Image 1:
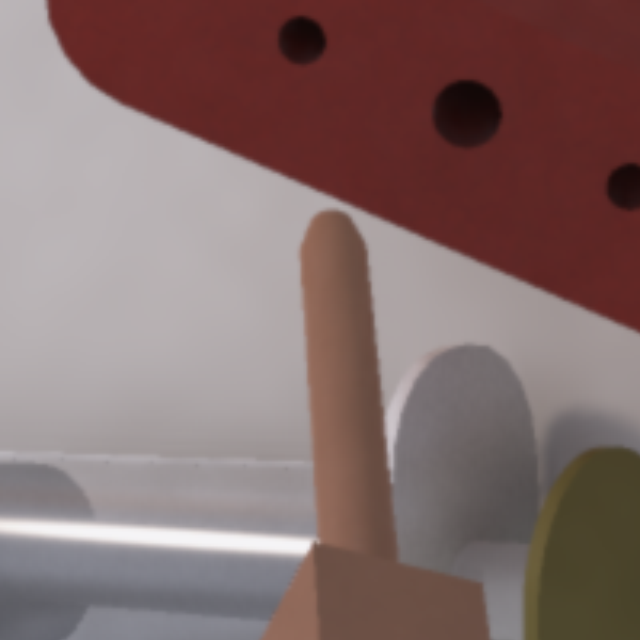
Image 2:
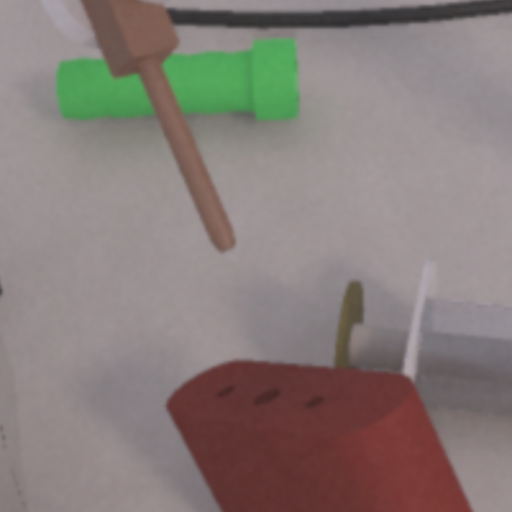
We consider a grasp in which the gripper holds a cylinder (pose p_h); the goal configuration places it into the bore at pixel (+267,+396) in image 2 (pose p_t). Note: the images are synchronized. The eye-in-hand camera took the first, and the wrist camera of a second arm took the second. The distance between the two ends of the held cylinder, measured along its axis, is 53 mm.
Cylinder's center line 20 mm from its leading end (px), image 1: (348, 433)
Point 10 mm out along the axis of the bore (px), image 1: (455, 150)
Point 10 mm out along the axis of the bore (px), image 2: (243, 348)
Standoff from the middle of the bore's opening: 28.1 mm
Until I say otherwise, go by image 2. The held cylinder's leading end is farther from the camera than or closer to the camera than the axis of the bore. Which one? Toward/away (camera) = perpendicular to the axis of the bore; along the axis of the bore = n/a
Closer
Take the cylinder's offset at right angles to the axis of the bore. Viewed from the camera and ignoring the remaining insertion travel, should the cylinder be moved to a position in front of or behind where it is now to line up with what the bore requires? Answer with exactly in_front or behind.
behind
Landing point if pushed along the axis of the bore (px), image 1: (381, 115)
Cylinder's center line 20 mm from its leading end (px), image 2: (180, 140)
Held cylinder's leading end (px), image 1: (331, 228)
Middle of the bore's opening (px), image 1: (466, 114)
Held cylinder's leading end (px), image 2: (227, 249)
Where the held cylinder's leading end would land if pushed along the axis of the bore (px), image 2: (297, 390)
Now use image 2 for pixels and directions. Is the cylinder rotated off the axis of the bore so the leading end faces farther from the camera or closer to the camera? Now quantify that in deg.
21° closer
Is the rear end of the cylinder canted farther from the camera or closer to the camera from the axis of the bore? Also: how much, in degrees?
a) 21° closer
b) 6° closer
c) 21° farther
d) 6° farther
c
